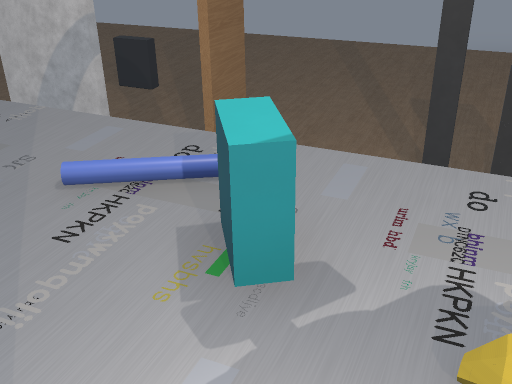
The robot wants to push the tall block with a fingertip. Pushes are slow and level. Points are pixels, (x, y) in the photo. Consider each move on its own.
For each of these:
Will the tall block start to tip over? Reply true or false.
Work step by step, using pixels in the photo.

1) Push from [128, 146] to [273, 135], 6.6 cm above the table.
Center of mass: [252, 187]
The push is 6.6 cm up, and the edge of the base is 1.5 cm past the center of mass.
Tipping takes table friction over about 0.2, and most tables have more.
Answer: true

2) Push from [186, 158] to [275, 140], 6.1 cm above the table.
Center of mass: [252, 187]
The push is 6.1 cm up, and the edge of the base is 1.7 cm past the center of mass.
Tipping takes table friction over about 0.3, and most tables have more.
Answer: true
